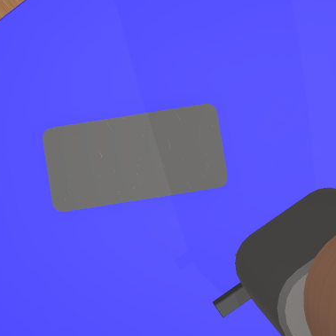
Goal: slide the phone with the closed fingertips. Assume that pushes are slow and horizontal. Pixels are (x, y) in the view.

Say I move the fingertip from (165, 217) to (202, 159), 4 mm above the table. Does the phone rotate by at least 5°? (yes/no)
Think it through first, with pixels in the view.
In the view, it goes mostly up.
The center of mass is at (134, 157).
The push's line passes right of the center of mass.
Pushing up, right of the center of mass, turns it counterclockwise.
Answer: yes
